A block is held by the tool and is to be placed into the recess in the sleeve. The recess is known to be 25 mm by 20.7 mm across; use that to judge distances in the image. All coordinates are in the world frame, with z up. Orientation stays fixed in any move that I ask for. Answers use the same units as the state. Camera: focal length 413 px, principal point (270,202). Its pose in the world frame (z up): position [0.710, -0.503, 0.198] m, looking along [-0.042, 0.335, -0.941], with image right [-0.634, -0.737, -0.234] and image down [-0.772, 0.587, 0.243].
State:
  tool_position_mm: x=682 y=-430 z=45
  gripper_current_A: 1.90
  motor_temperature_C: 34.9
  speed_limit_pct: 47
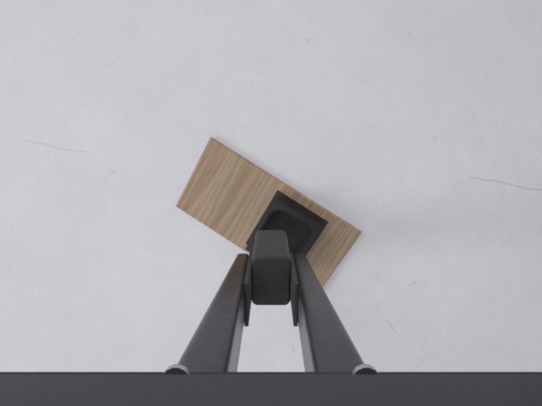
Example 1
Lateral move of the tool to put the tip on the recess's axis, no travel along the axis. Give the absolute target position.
x=682 y=-435 z=45
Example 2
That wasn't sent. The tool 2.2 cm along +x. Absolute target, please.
x=704 y=-430 z=45
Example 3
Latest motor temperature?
34.9 C
